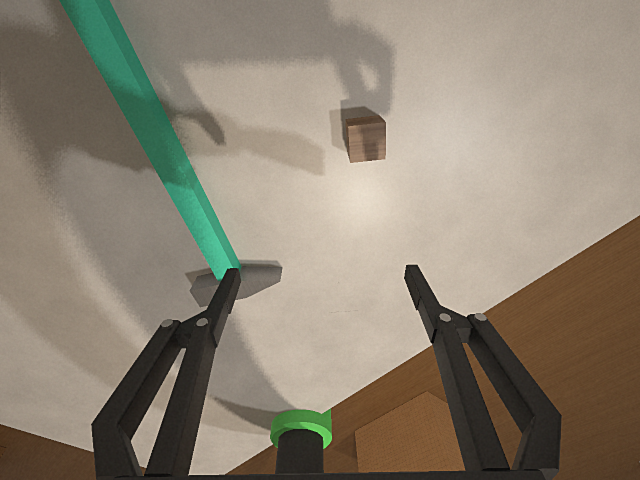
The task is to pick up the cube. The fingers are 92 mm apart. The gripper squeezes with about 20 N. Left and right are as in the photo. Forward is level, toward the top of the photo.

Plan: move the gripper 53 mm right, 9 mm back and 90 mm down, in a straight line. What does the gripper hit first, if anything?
Nothing

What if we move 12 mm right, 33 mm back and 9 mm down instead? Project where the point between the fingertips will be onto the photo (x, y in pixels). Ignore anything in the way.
[340, 304]

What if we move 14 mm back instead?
[322, 292]

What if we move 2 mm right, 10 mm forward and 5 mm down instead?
[325, 253]

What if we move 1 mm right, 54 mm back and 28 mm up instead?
[324, 376]
